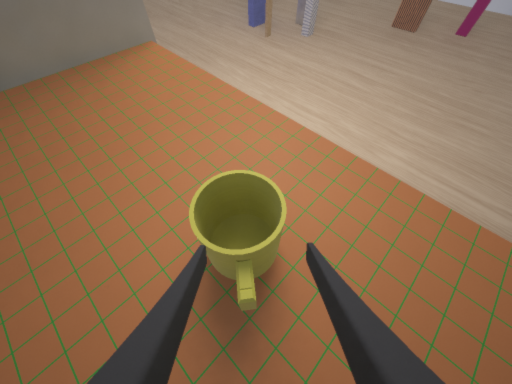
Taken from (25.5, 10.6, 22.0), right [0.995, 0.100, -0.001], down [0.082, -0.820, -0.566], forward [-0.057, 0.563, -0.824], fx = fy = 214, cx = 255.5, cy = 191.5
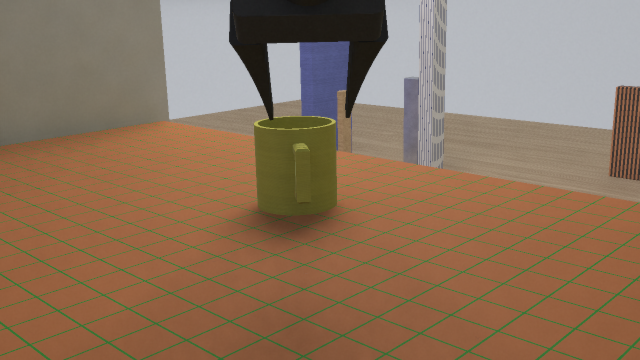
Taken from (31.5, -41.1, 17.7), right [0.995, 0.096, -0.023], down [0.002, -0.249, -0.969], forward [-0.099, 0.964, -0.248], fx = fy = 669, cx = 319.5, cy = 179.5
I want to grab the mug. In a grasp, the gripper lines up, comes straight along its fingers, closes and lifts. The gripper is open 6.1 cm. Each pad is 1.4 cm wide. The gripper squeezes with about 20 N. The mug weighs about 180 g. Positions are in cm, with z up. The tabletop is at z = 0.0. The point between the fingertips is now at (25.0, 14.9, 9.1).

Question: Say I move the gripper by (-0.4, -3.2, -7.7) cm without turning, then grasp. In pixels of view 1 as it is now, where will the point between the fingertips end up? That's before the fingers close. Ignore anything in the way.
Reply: (247, 320)

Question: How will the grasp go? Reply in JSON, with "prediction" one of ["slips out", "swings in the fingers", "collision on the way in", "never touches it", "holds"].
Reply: {"prediction": "never touches it"}
